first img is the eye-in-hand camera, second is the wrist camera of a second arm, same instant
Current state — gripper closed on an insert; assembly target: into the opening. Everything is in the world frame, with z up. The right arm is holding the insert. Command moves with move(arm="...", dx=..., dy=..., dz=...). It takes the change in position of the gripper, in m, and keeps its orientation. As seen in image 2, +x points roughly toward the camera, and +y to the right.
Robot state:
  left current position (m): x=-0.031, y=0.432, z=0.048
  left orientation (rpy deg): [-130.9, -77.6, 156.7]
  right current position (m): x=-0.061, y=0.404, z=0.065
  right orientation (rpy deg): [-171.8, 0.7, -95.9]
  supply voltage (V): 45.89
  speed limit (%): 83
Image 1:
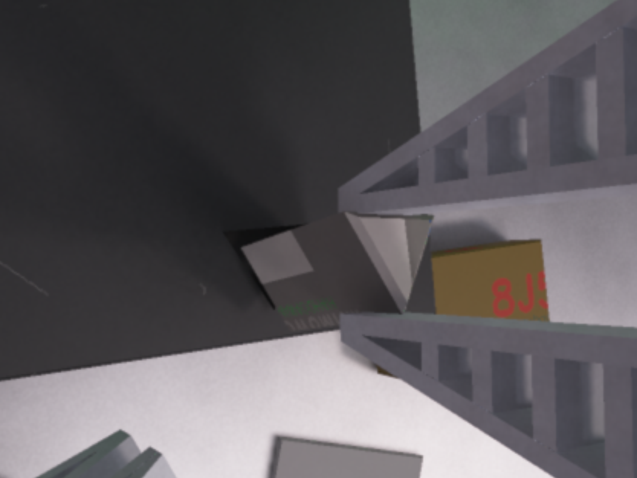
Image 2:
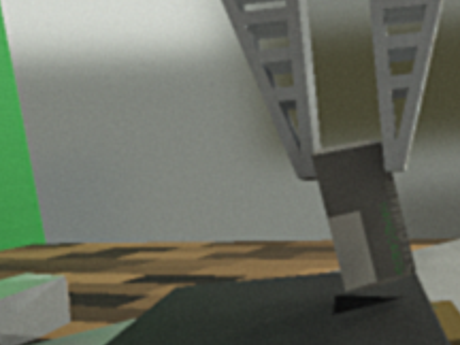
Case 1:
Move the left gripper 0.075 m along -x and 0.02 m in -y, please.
move(arm="left", dx=-0.075, dy=-0.020, dz=0.000)
